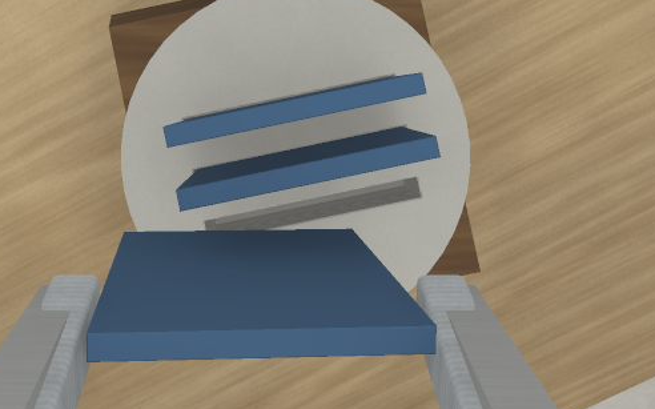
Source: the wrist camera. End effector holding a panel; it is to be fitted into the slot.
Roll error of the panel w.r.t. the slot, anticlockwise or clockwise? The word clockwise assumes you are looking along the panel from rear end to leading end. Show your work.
Across its leading end, its midline runs from [124, 240] to [351, 237]
Matched to the slot, that would run from [126, 264] to [349, 214]
So it's rolled about 12° clockwise
Final answer: clockwise
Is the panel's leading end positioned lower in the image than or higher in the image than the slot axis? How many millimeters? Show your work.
Leading end at [239, 239], slot at [312, 209]
Gap along the axis ≈ 12.2 mm
Pushed straight in, it lands at [241, 230]
Its miss has a component of 21.5 px toward the bottom of the picture
Scale that way ≈ 4.54 px/mm
Offset = 21.5 / 4.54 = 4.7 mm
Final answer: 4.7 mm lower
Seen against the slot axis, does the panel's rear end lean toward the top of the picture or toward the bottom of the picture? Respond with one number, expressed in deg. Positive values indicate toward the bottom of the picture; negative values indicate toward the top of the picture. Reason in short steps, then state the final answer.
Leading end at [239, 239]
50 mm back along its center line: [255, 308]
If it were straight, that would be at [225, 291]
The difference has a component of 17.1 px toward the bottom of the picture
At about 6.58 px/mm, that's 17.1 / 6.58 = 2.6 mm
Its rear end leans asin(2.6 / 50) = 3° that way, so its leading end points toward the top of the picture
Final answer: 3
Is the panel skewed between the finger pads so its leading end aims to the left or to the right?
left
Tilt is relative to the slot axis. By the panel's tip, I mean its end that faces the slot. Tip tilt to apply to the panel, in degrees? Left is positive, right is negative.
-5°
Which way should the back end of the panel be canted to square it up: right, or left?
It should be canted left.
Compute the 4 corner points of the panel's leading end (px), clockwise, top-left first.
[124, 231], [351, 228], [351, 247], [124, 250]
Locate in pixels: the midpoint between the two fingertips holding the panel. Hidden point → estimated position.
[258, 301]
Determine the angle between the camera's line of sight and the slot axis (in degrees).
8
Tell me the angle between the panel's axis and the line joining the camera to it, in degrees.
12
